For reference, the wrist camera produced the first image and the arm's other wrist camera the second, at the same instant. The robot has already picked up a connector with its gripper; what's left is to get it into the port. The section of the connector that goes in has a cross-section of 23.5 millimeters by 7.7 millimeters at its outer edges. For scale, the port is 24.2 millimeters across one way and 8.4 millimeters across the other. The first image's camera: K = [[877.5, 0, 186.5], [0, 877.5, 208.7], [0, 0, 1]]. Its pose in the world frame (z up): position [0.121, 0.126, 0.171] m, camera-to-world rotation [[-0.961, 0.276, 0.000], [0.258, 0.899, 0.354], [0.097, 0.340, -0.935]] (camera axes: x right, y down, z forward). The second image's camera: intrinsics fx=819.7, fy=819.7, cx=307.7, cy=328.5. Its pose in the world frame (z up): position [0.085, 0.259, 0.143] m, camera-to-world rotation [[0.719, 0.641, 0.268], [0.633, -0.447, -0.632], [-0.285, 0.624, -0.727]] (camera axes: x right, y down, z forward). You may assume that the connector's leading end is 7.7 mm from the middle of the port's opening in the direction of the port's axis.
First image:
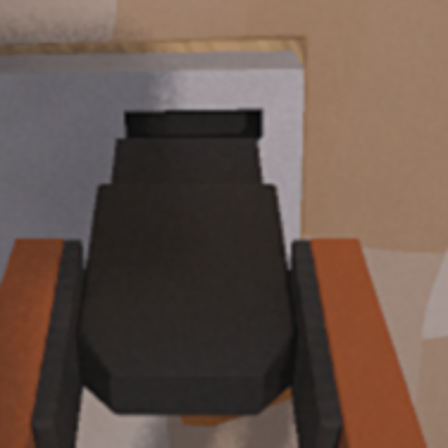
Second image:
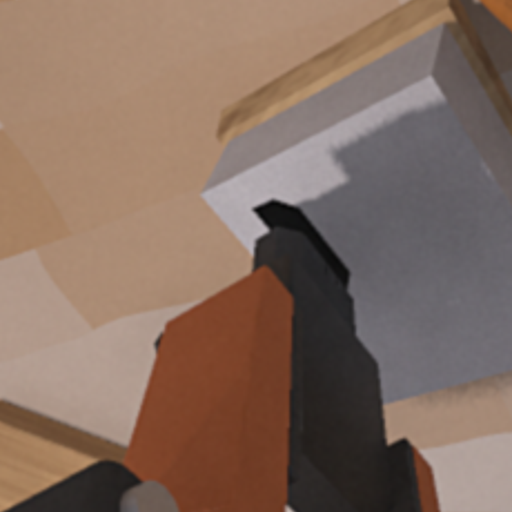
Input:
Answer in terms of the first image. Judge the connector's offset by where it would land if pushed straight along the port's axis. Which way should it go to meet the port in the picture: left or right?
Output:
Right
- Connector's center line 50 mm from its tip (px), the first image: (186, 379)
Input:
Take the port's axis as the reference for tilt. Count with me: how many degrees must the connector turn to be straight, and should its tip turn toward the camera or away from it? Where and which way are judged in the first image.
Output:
16 degrees, away from the camera.
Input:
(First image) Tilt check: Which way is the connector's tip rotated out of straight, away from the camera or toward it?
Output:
The tip is rotated 16° toward the camera.
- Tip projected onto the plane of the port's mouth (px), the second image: (320, 248)
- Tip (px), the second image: (311, 276)
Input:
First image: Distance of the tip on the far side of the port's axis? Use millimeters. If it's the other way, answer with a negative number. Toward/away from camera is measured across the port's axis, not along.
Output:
2.1
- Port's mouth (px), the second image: (307, 248)
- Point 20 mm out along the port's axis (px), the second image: (281, 322)
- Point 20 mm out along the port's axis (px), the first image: (193, 167)
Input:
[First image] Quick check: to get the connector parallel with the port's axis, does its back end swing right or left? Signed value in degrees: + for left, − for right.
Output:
1
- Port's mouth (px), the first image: (193, 133)
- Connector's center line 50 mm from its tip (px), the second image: (312, 483)
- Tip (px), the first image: (186, 157)
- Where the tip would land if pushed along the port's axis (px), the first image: (187, 144)
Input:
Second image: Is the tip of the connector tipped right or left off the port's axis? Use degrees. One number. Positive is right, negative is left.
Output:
-10
